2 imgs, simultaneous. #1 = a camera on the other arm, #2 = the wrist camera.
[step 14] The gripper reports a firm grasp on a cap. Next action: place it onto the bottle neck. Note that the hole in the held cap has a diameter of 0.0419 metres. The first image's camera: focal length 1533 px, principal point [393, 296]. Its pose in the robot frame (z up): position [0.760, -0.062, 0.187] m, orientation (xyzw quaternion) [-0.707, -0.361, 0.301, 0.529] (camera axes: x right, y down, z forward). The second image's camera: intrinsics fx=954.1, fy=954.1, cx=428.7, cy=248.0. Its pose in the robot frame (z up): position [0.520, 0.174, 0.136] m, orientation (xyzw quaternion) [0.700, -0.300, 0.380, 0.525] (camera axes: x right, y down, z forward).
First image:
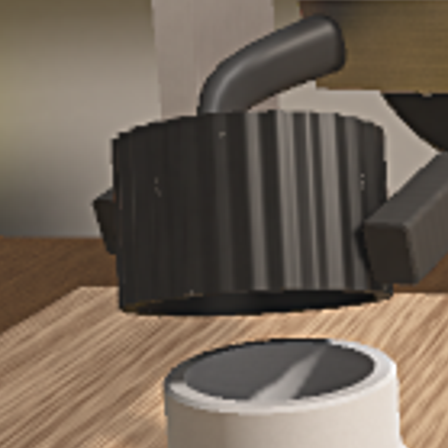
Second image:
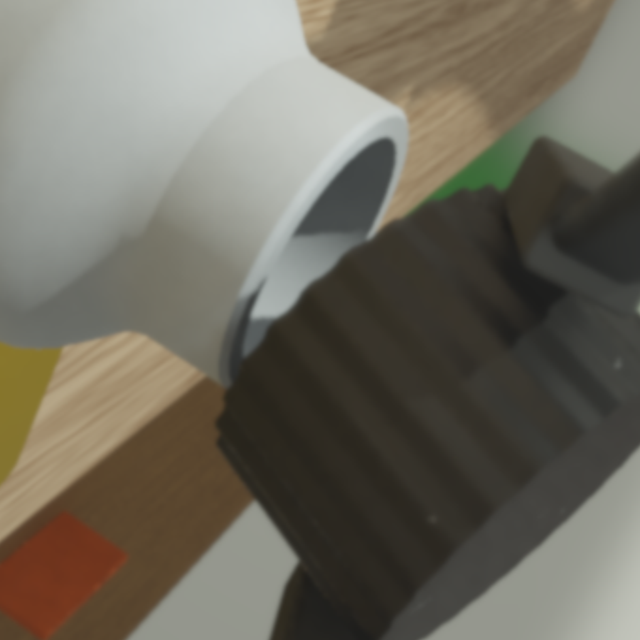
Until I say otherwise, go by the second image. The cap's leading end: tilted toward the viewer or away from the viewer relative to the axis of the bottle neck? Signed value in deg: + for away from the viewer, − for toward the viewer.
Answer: 13
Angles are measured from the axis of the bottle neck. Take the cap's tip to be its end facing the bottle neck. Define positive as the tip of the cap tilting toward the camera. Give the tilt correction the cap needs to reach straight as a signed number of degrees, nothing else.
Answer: 13
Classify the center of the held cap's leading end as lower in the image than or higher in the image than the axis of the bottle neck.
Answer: lower
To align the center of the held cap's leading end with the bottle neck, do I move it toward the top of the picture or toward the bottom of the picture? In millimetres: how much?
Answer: 5 mm up
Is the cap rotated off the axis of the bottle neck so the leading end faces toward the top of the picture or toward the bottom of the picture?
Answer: up
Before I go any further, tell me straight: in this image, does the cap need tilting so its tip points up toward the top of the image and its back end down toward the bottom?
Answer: No
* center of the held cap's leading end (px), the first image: [257, 303]
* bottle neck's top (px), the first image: [279, 370]
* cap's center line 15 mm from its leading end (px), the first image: [252, 217]
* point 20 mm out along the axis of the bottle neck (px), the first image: [272, 257]
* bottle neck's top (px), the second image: [324, 253]
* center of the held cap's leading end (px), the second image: [381, 332]
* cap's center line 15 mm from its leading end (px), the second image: [461, 423]
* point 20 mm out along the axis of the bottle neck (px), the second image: [462, 337]
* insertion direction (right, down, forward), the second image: [-0.85, -0.51, 0.16]
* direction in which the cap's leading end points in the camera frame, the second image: [-0.63, -0.67, 0.39]
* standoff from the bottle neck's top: 11 mm
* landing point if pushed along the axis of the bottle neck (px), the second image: [306, 285]
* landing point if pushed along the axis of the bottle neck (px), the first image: [261, 365]
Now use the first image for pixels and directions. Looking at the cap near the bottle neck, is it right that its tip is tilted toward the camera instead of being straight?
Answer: Yes
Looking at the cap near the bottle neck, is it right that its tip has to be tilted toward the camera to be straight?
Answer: No
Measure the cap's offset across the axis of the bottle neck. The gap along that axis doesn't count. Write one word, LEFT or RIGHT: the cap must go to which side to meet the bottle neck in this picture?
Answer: RIGHT
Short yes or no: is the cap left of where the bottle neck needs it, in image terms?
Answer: Yes
